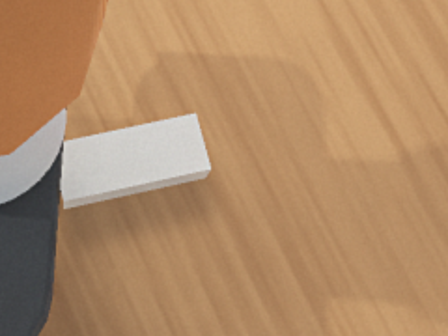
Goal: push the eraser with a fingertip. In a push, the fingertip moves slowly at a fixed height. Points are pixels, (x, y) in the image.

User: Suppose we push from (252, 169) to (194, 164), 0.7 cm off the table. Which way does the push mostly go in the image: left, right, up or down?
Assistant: left

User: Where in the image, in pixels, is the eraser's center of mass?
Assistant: (129, 161)

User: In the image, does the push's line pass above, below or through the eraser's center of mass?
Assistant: Through it

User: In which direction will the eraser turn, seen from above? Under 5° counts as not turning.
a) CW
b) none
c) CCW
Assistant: b
